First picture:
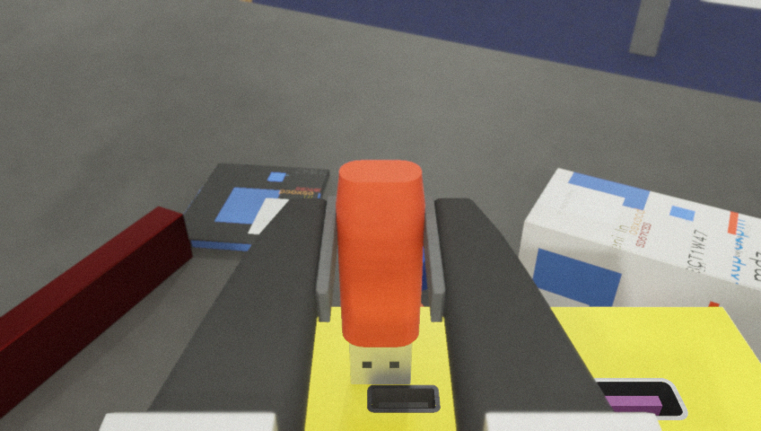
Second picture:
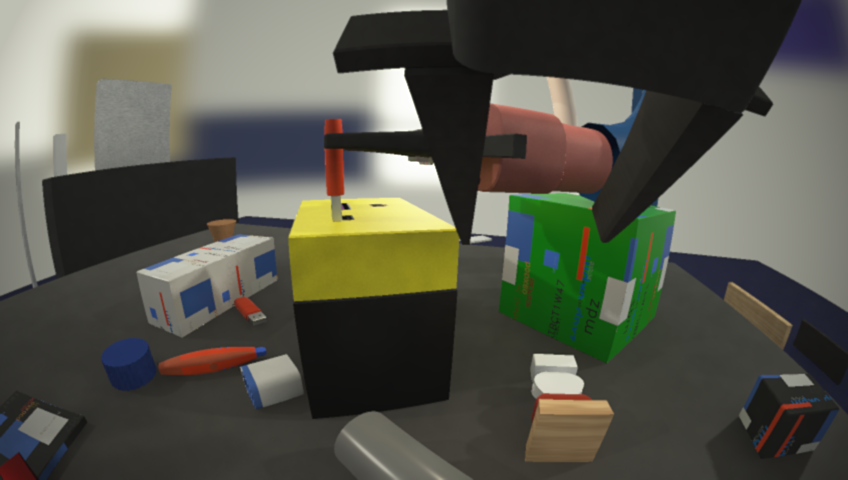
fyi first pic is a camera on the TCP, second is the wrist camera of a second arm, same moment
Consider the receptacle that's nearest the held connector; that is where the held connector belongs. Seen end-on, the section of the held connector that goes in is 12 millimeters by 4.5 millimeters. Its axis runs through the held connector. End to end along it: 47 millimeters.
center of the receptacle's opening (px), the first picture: (403, 398)
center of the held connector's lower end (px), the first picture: (380, 376)
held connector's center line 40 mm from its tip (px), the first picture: (380, 208)
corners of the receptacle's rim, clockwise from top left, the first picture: (371, 388), (433, 388), (435, 408), (371, 408)
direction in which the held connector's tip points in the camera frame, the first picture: [0.00, 0.84, 0.54]
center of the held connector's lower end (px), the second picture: (336, 219)
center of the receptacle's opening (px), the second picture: (346, 217)
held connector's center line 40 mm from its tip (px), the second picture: (333, 135)
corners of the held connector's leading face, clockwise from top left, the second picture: (331, 217), (340, 216), (342, 221), (332, 222)
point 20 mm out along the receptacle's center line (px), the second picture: (346, 177)
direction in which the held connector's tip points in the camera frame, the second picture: [0.01, 0.97, 0.25]
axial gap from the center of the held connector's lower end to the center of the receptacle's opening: 0.2 mm
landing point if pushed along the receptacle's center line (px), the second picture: (336, 219)
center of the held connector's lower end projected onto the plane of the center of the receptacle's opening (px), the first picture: (380, 377)

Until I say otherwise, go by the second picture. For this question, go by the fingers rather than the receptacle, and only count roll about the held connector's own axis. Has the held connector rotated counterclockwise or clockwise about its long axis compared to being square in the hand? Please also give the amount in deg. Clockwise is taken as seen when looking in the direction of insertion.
0.0 degrees

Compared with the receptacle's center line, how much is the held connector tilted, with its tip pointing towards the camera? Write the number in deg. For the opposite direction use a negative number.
-0.2

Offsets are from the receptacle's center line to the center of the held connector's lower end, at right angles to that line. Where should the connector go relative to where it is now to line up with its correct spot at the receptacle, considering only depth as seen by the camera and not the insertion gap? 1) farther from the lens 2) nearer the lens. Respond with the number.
1

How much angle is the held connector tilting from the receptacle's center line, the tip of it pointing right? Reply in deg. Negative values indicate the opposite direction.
2.3

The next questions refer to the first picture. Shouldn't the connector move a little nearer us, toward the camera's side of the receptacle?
Yes

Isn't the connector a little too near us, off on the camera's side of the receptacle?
No
